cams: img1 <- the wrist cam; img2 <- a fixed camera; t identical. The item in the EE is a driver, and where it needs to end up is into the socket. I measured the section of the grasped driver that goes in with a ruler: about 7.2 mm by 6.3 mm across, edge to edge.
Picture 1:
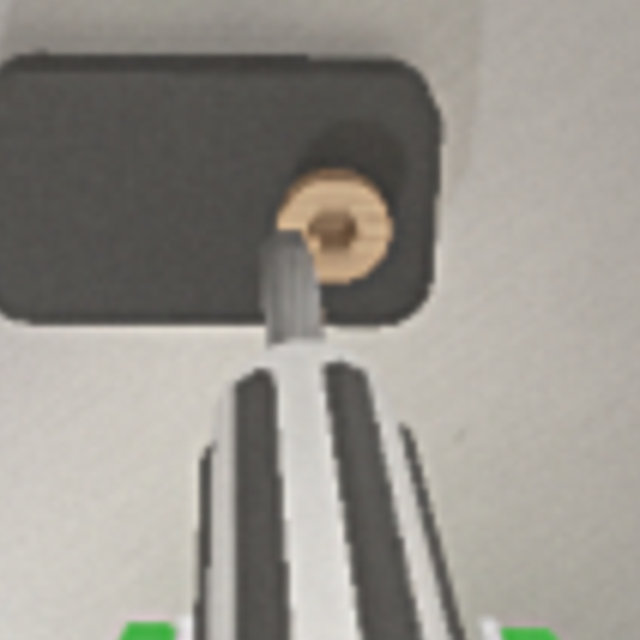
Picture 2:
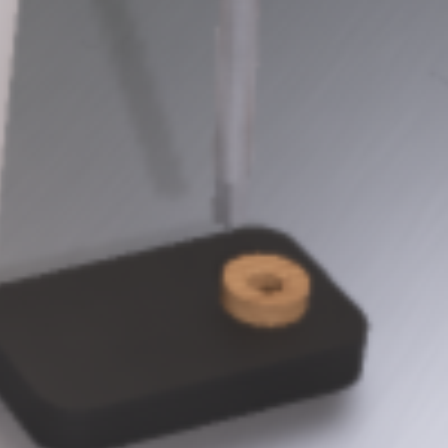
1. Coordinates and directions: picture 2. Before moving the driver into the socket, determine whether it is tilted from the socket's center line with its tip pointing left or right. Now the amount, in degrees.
4° right
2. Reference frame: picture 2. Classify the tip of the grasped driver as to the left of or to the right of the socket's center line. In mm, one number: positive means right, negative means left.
-8
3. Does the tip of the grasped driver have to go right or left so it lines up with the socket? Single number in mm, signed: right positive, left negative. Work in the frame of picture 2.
8
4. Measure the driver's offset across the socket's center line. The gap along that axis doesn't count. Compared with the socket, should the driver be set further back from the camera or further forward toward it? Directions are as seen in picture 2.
Further back
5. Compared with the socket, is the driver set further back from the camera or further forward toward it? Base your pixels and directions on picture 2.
Further forward
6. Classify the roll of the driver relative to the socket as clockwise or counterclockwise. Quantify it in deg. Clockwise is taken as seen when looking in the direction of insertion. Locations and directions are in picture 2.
Unclear from this view: probably between 27° clockwise and 4° counterclockwise. I'd look again from closer, or from another side.
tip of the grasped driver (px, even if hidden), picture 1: [286, 249]
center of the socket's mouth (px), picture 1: [334, 231]
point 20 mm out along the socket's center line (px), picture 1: [346, 284]
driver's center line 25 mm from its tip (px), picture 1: [292, 309]
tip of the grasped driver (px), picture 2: [229, 219]
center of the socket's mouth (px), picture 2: [266, 279]
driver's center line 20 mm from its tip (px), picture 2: [234, 126]
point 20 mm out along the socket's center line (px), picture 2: [277, 191]
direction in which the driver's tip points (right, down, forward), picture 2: [0.00, 0.90, 0.43]
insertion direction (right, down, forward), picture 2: [-0.05, 0.87, 0.49]
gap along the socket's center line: 14 mm
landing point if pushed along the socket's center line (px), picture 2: [222, 280]
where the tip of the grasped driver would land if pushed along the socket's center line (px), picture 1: [281, 214]
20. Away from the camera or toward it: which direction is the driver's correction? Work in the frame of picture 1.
Away from the camera.
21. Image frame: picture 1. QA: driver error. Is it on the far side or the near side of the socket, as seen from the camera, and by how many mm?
Near side, 4 mm
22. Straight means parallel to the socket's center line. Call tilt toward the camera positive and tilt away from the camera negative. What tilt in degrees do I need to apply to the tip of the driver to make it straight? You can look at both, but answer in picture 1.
+5°
